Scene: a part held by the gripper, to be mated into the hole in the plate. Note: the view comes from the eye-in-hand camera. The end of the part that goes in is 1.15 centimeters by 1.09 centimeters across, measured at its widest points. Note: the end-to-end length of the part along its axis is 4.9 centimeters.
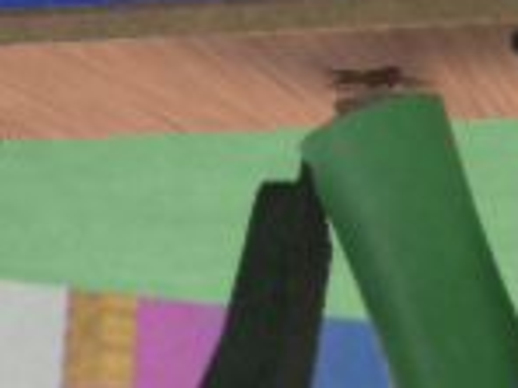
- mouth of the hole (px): x=374, y=81
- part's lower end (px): x=363, y=103
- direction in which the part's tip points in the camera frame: [-0.36, -0.90, 0.25]
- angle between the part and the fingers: 36°
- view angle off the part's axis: 70°
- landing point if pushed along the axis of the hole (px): x=364, y=73

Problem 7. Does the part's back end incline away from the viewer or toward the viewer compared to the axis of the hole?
toward

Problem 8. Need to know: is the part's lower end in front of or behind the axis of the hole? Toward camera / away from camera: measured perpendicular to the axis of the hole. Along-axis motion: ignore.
in front

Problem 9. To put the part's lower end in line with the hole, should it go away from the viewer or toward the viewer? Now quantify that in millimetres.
away, 3.8 mm

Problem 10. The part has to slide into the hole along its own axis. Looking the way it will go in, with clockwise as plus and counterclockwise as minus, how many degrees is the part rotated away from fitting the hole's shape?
+10°

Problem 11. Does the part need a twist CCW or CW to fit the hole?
It needs a 10° twist CCW.

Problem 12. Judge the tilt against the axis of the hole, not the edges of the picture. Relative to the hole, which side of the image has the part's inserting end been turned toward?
Left

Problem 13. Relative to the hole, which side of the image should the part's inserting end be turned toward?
Right
